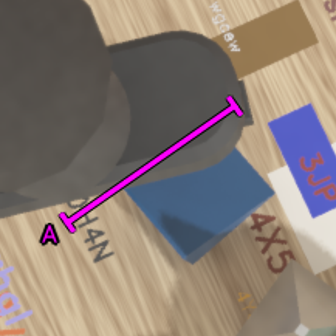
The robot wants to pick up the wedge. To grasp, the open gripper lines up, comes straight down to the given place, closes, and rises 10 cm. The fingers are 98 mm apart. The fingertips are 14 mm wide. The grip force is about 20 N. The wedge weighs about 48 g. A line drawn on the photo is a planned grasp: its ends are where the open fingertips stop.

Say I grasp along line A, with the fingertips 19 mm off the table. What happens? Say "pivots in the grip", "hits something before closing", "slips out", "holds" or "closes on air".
slips out
